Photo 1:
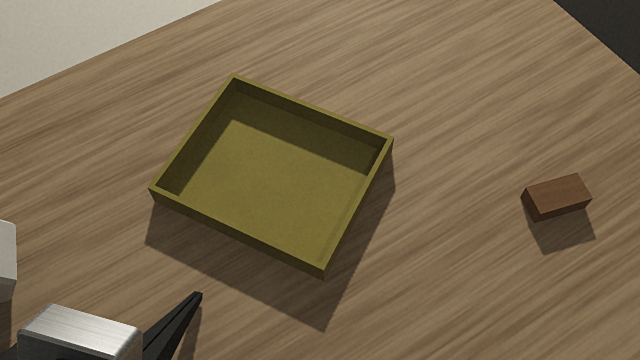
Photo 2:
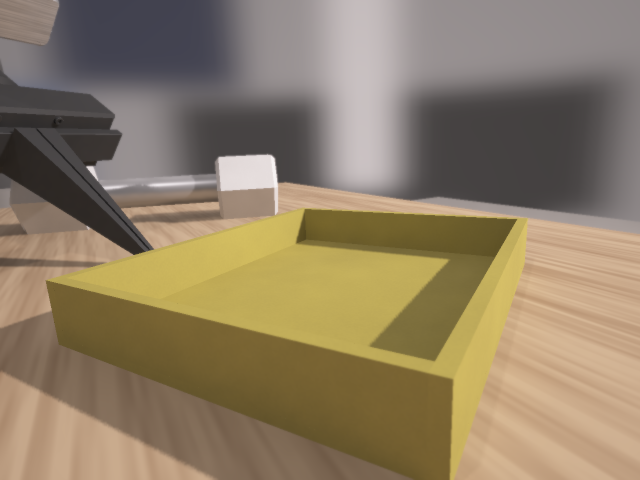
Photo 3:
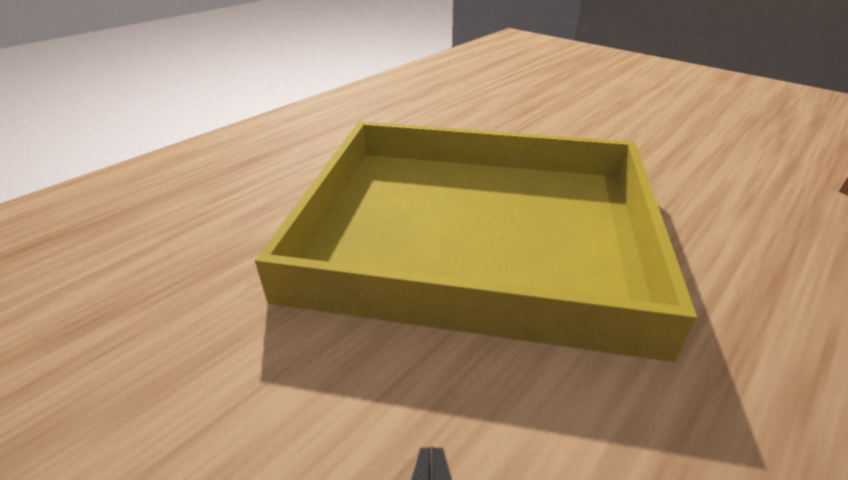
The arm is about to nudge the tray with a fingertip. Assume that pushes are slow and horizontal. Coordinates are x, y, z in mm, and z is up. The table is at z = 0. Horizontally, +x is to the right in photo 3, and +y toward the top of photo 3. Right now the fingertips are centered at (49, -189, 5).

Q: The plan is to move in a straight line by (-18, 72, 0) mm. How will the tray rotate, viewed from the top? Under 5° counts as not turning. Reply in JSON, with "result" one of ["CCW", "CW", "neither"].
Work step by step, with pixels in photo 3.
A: The push goes from (431, 455) to (383, 275).
In photo 3, it goes mostly up.
The center of mass is at (476, 220).
The push's line passes left of the center of mass.
Pushing up, left of the center of mass, turns it clockwise.
Answer: {"result": "CW"}
